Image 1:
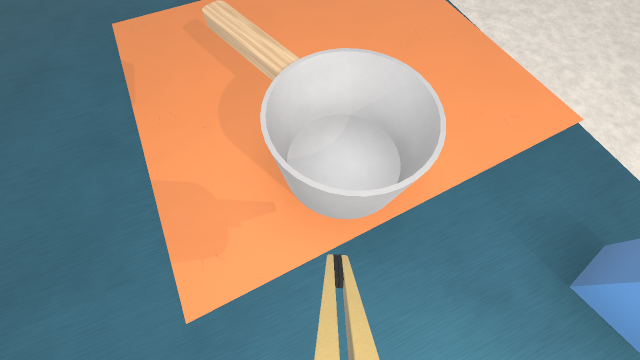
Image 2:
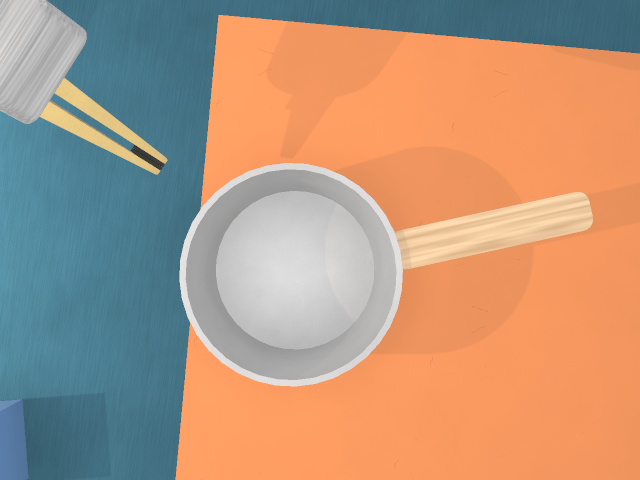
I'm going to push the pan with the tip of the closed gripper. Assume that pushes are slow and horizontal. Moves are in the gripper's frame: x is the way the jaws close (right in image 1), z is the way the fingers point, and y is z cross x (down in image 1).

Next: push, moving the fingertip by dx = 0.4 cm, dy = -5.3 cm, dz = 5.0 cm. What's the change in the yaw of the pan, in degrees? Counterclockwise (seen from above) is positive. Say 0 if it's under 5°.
0

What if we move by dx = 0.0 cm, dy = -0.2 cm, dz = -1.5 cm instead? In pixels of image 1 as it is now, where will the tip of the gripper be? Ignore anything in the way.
(338, 273)

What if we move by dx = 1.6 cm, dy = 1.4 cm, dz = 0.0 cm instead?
(363, 281)
